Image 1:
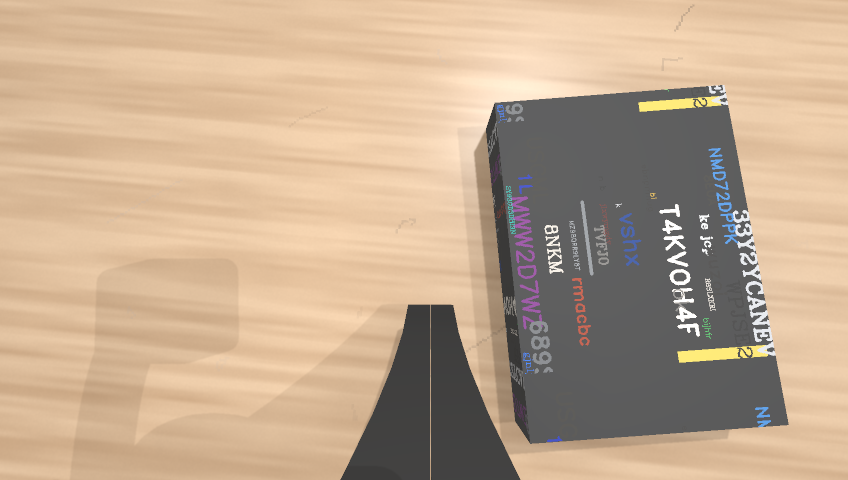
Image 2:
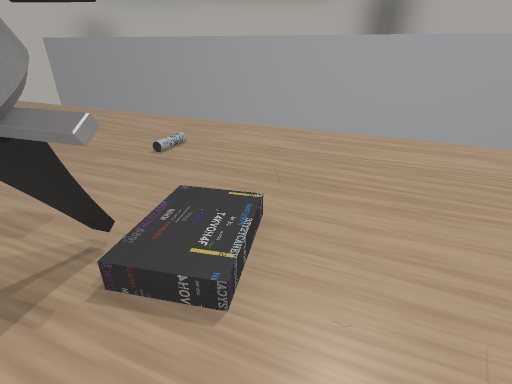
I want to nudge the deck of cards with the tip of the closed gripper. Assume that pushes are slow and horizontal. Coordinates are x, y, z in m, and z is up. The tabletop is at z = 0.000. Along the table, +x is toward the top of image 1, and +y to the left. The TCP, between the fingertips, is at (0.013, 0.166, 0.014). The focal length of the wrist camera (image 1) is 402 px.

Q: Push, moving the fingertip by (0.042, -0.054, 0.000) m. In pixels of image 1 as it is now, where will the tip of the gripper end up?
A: (619, 162)

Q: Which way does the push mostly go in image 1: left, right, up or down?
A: right

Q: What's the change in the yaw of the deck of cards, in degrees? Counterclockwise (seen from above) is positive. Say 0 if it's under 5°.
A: -33

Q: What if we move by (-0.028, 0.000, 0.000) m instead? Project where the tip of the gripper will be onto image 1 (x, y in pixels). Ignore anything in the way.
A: (430, 420)

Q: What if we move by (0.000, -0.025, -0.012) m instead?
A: (513, 311)
